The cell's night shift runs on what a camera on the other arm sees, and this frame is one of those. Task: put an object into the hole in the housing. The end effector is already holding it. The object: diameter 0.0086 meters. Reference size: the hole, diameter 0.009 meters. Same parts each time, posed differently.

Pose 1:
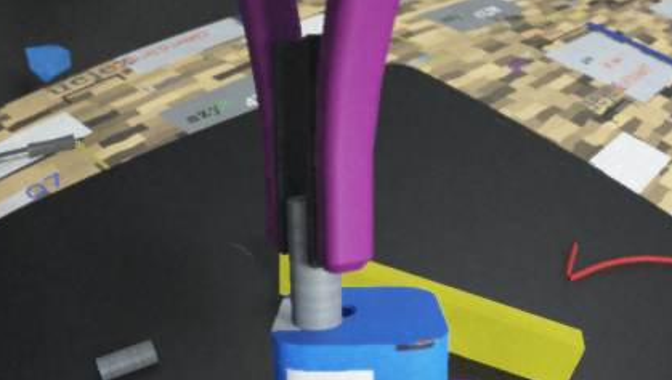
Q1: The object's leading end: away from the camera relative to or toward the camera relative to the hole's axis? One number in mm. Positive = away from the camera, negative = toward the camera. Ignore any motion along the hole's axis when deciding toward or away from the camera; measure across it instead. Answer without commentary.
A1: -6.2

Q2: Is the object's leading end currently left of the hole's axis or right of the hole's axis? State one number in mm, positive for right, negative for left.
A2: -2.2

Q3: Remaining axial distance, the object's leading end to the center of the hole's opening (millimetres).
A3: 0.2 mm

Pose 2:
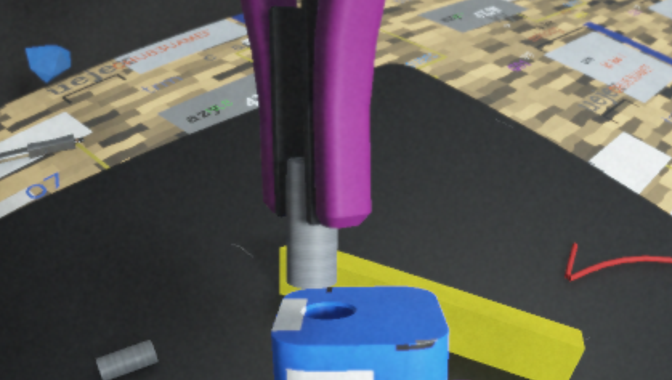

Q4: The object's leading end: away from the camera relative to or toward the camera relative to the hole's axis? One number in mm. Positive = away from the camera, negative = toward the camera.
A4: -3.1

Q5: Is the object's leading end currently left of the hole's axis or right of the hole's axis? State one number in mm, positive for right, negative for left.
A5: -2.9

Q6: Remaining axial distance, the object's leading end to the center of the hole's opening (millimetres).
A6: 6.4 mm

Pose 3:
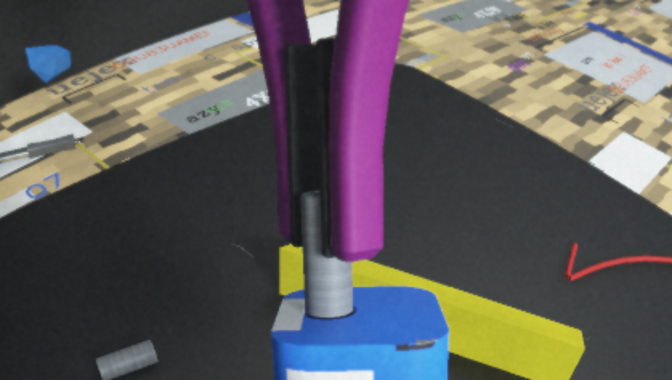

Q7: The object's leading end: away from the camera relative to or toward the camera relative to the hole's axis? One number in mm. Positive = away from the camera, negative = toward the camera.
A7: 0.0

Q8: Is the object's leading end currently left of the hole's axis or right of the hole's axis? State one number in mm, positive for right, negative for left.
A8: 0.0

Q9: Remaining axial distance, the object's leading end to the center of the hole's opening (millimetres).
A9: 0.1 mm

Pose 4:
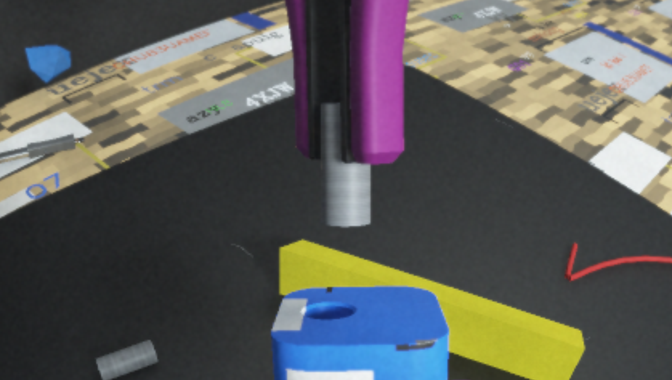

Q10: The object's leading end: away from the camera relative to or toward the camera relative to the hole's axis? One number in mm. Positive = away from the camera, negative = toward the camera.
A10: 2.2

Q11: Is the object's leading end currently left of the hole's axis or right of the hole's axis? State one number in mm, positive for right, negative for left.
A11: 3.5

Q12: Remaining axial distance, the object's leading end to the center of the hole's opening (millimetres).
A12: 15.5 mm

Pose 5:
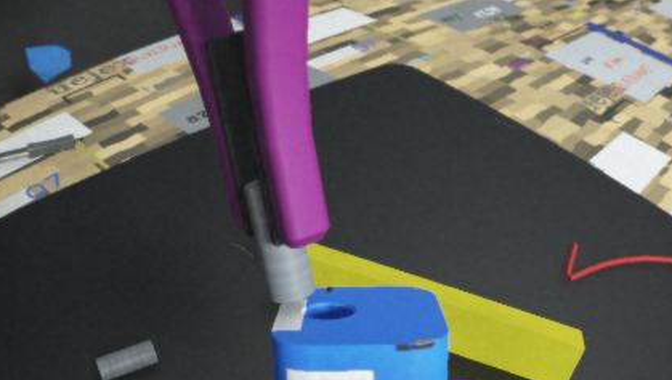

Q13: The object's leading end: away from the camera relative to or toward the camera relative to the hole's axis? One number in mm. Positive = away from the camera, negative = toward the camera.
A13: 2.4

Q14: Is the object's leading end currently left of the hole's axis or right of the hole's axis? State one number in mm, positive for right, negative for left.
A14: -6.5

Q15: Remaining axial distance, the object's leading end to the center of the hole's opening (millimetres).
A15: 2.8 mm
